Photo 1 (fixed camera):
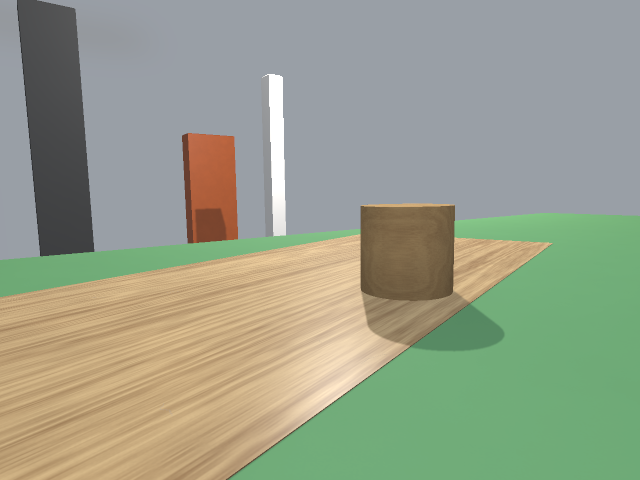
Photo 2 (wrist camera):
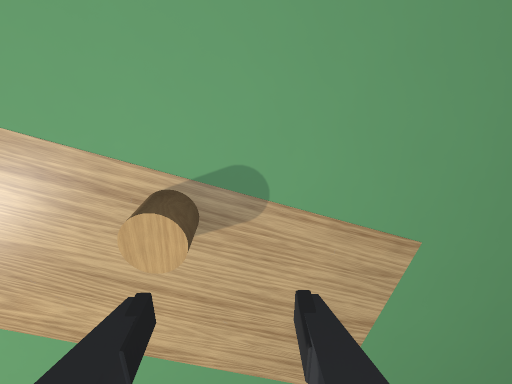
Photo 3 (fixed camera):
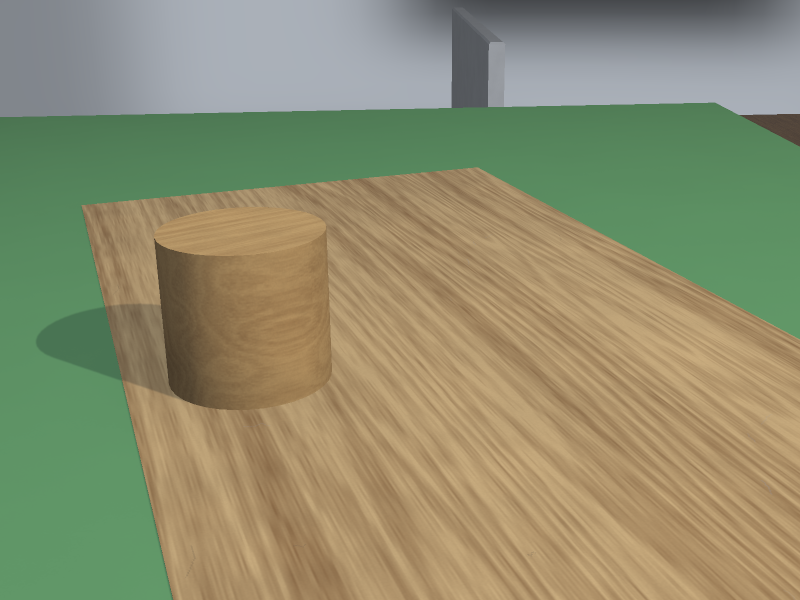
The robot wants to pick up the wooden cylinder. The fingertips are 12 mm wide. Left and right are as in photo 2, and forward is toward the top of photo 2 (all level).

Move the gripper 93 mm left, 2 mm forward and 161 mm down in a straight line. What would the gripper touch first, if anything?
Nothing
